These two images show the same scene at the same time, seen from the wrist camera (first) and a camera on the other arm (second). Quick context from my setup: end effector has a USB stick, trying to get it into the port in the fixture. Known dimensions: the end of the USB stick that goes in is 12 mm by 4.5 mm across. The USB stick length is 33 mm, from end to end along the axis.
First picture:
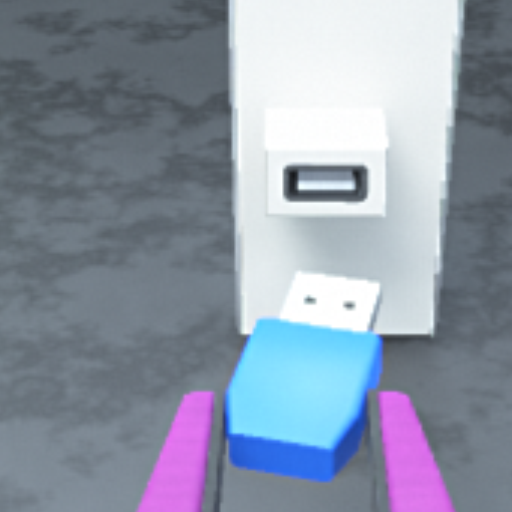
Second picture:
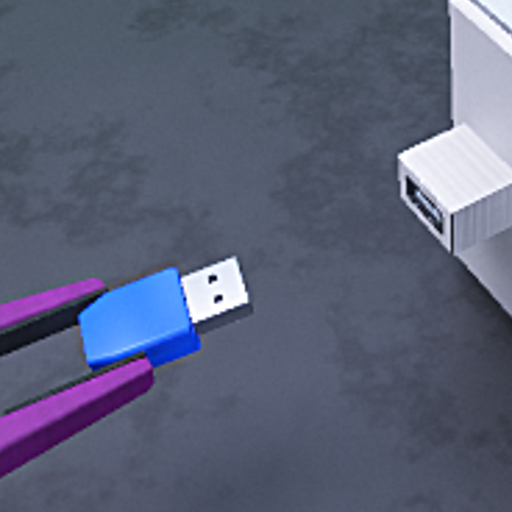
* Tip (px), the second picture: [245, 284]
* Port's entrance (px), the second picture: [424, 205]
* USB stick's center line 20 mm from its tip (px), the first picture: [305, 385]
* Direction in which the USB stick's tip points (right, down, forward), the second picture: [0.93, -0.35, 0.07]
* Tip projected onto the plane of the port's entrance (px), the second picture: [426, 196]
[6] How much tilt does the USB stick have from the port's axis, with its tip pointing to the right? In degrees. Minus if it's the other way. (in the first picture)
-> 14
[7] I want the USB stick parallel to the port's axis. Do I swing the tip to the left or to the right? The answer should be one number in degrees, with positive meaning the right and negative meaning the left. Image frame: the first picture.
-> -14
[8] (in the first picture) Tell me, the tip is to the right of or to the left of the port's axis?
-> Right
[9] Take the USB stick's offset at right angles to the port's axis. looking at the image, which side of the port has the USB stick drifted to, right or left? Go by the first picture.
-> right
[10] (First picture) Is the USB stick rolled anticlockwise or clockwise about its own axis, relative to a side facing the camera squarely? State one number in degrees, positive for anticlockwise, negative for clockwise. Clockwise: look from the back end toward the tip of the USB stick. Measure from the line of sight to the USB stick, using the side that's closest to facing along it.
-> 15
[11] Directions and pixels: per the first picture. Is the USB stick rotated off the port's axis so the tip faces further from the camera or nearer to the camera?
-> Nearer
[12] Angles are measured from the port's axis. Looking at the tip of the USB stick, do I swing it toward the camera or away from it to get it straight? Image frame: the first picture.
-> Away
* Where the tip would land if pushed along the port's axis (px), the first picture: [331, 163]
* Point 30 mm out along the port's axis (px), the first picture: [329, 267]
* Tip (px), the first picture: [338, 290]
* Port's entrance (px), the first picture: [325, 183]
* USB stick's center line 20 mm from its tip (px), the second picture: [150, 321]
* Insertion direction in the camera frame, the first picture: [0.01, -0.58, 0.81]
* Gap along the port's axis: 43.0 mm
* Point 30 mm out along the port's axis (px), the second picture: [301, 265]
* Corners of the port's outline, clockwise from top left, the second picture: [408, 180], [440, 215], [441, 230], [409, 195]
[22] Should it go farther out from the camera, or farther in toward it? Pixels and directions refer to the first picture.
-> Farther out from the camera, 3.5 mm.
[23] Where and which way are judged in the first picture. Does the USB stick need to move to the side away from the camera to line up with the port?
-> Yes
